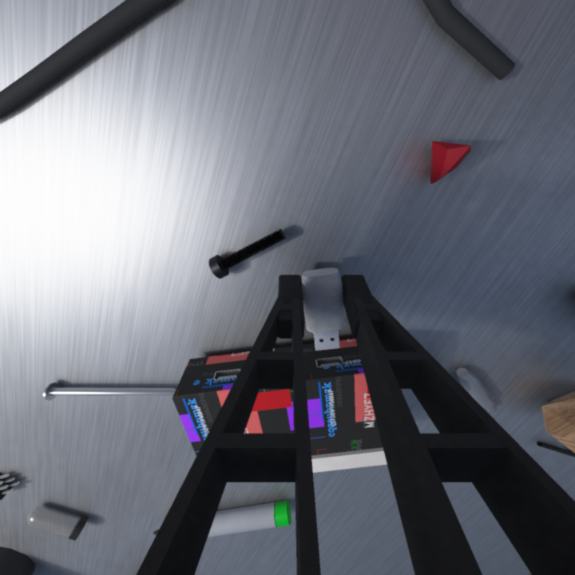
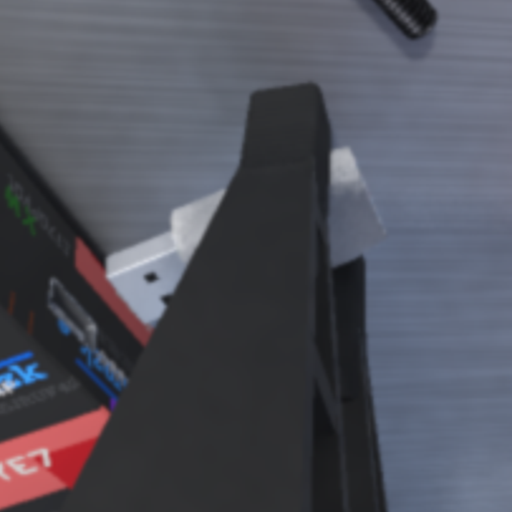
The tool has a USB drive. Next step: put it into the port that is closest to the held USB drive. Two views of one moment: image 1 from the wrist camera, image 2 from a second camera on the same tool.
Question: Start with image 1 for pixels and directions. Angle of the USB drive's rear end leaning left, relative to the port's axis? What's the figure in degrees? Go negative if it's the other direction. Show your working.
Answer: Tip at [327, 347]
30 mm back along its center line: [322, 292]
If it were straight, that would be at [323, 294]
The difference has a component of 0.9 px left
At about 2.2 px/mm, that's 0.9 / 2.2 = 0.4 mm
Its rear end leans asin(0.4 / 30) = 1° that way, so its tip points right
=> 1
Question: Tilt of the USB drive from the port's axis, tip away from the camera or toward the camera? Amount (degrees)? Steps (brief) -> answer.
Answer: If it were straight, the USB drive would be seen about 52° from end-on
It's seen about 54° from end-on
Its rear end leans 54 - 52 = 2° away from the camera, so its tip points toward the camera
=> Toward, 2°
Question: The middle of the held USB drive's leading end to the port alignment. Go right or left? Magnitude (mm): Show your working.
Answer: Tip at [327, 347], port at [329, 361]
Gap along the axis ≈ 9.0 mm
Pushed straight in, it lands at [328, 360]
Its miss has a component of 1.1 px left
Scale that way ≈ 1.96 px/mm
Offset = 1.1 / 1.96 = 0.6 mm
=> Right, 0.6 mm
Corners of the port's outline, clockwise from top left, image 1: [316, 360], [340, 357], [343, 363], [317, 367]
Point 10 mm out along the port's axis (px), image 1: [328, 346]
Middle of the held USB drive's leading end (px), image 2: [125, 291]
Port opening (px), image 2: [73, 316]
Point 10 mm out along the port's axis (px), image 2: [132, 295]
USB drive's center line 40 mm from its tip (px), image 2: [367, 193]
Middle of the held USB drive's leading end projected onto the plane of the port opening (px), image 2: [72, 310]
